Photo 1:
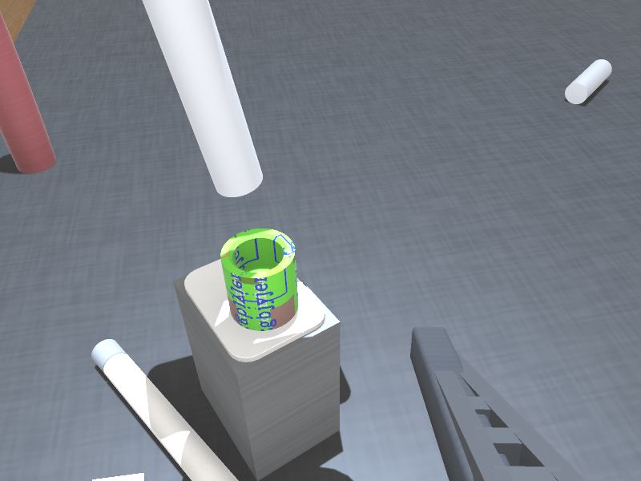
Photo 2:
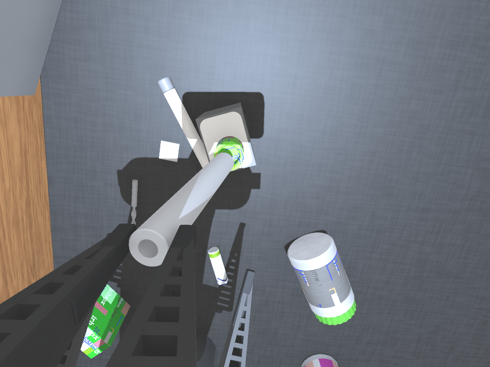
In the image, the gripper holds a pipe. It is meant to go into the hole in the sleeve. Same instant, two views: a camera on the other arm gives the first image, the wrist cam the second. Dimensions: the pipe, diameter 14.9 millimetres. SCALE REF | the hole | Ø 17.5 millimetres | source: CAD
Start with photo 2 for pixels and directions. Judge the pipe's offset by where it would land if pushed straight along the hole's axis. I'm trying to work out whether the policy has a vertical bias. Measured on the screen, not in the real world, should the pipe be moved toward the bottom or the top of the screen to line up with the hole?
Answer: Bottom

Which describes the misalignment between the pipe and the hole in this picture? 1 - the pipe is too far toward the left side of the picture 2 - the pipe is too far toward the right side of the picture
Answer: 1

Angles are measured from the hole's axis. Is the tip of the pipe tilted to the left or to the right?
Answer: The tip is tilted to the right.
